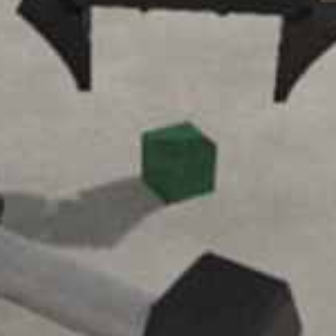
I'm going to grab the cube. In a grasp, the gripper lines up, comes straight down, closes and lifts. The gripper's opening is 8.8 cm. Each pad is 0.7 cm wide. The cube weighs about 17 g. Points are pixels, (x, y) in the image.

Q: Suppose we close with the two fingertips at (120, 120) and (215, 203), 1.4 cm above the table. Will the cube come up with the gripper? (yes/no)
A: yes
